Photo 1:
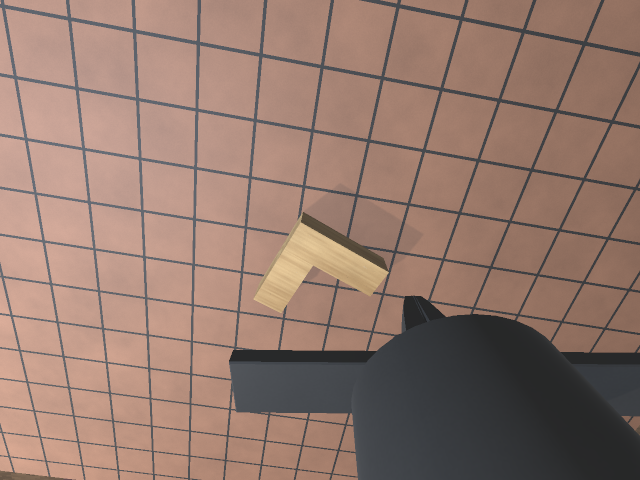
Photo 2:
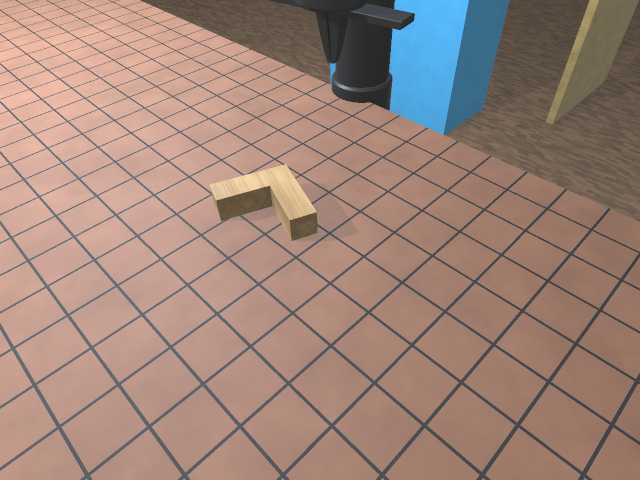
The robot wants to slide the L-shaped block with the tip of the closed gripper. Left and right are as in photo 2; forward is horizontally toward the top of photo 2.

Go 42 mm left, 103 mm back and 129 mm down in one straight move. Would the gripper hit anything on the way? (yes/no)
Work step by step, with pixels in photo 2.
Path of the gripper's tip: (332, 62) to (289, 250)
Height above the table: 156 mm to 26 mm
Nothing is in the way.
Answer: no
